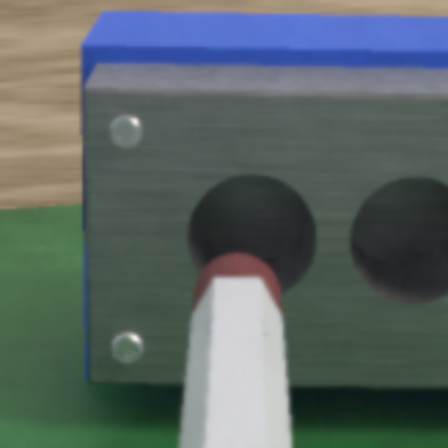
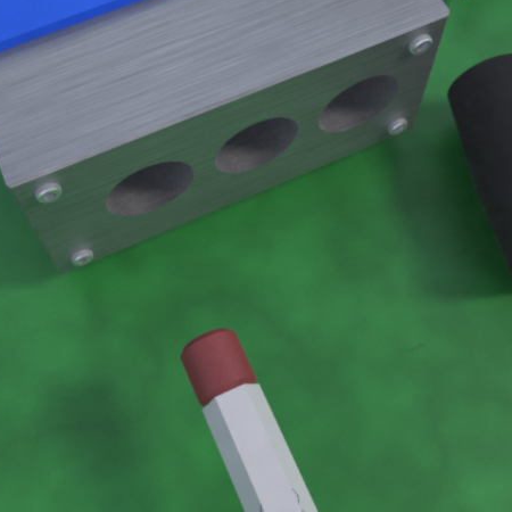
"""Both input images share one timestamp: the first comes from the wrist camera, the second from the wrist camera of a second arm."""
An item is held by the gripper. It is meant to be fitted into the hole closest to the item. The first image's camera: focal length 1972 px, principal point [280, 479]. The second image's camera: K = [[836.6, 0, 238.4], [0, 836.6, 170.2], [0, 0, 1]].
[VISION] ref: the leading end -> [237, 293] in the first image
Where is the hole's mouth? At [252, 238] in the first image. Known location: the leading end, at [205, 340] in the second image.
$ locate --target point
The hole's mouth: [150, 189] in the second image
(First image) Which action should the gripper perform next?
It's lined up and straight, so guide it straight in.
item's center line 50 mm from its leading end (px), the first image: [235, 419]
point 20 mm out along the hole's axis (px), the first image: [252, 273]
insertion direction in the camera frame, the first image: [-0.02, -0.33, 0.94]
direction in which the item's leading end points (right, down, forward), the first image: [-0.02, -0.33, 0.94]
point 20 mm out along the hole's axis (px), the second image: [192, 282]
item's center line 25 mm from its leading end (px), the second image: [268, 482]
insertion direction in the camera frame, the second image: [-0.41, -0.80, 0.43]
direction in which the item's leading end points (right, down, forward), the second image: [-0.41, -0.80, 0.43]
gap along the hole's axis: 30.5 mm
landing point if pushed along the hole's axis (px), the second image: [141, 193]
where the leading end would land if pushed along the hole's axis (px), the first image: [237, 238]
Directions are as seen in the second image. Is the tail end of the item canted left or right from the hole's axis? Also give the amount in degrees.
0°
